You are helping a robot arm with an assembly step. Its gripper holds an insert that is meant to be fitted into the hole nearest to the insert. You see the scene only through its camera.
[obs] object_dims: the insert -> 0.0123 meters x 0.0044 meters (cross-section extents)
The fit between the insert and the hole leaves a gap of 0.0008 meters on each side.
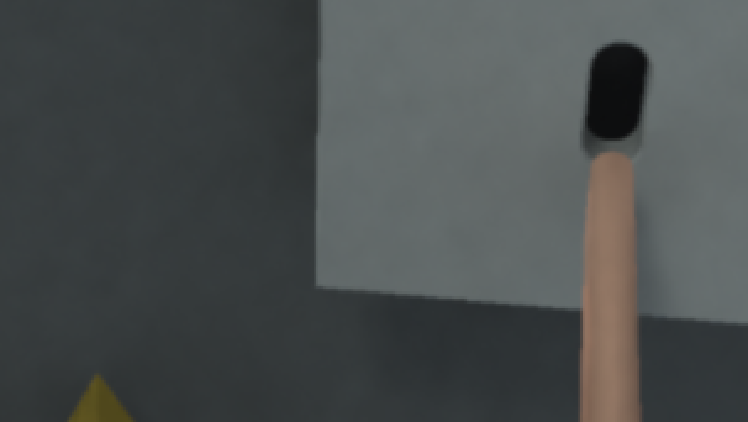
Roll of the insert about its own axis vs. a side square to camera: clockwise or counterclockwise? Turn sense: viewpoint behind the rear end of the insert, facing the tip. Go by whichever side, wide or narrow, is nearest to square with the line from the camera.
Clockwise
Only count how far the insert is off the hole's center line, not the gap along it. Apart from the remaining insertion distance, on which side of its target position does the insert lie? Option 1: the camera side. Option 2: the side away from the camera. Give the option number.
2
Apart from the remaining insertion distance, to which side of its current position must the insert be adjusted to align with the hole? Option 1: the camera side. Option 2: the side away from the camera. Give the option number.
1
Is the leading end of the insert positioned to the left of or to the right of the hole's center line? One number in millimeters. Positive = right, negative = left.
-1
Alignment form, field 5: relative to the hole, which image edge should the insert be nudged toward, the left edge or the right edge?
Right edge
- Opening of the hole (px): (616, 107)
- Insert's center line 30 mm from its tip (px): (609, 366)
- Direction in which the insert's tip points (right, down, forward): [0.03, -0.56, 0.83]
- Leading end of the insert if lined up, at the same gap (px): (616, 126)
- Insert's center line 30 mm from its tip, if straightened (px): (609, 366)
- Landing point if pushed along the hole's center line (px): (608, 182)
